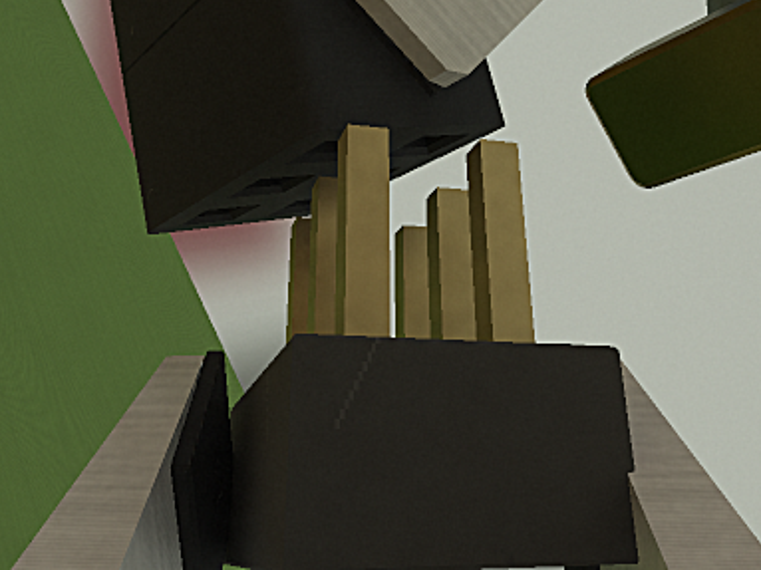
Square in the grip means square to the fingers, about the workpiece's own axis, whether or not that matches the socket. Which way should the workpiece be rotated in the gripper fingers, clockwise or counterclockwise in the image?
Counterclockwise
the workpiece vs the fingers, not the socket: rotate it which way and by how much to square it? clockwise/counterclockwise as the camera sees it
counterclockwise, 16°
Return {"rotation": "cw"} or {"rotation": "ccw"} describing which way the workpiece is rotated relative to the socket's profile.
{"rotation": "ccw"}
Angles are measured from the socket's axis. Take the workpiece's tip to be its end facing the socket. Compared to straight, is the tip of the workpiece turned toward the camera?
No
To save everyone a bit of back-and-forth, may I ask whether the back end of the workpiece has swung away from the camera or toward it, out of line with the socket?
Toward
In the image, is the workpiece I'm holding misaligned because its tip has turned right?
Yes
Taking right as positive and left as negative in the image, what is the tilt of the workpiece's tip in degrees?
13°
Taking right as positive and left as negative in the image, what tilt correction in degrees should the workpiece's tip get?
-13°
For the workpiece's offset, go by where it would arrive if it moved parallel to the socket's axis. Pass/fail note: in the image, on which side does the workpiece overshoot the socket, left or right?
Right
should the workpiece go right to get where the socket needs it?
no
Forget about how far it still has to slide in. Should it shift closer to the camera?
No
